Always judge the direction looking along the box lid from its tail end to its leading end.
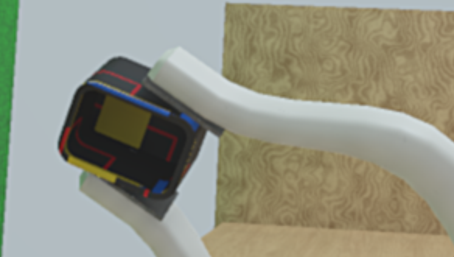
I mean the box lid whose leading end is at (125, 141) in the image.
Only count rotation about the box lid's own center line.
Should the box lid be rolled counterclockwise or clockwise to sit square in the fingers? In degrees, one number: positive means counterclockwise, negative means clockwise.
13
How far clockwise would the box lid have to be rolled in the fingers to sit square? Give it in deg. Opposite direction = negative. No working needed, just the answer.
-13
